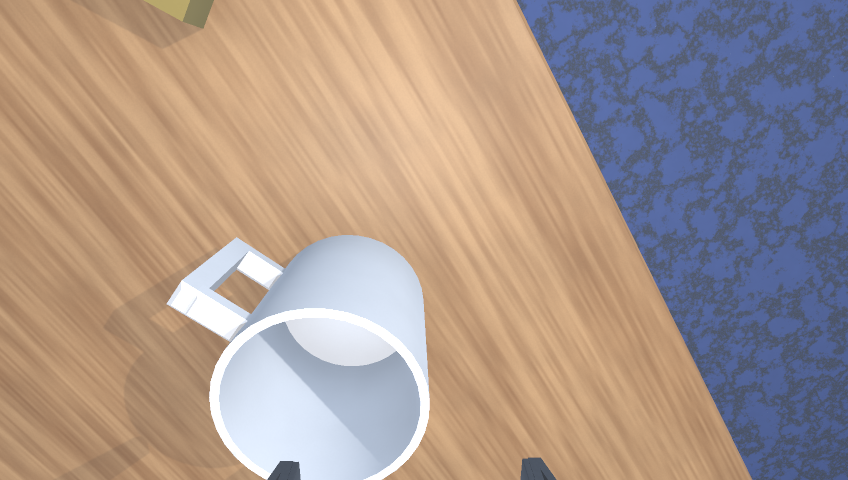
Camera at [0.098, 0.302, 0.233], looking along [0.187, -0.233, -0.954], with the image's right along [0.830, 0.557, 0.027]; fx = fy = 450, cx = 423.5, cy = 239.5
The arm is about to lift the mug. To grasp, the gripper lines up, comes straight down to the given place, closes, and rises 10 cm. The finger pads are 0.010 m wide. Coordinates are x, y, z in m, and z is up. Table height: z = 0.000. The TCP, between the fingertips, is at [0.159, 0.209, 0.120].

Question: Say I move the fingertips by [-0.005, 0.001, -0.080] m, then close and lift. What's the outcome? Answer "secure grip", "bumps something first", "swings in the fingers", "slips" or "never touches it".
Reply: secure grip

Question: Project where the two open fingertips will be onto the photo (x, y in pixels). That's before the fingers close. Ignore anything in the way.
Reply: [332, 335] and [476, 334]

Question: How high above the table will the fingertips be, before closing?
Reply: 0.040 m

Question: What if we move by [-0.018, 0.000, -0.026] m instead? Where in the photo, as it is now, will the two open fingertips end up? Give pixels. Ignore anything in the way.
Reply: [272, 395] and [463, 393]

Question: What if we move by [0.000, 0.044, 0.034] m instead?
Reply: [363, 460] and [676, 456]

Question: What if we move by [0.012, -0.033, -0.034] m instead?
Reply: [305, 474] and [474, 472]

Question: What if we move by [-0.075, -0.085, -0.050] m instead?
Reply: [77, 441] and [239, 439]

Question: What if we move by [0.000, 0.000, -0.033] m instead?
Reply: [321, 404] and [500, 402]
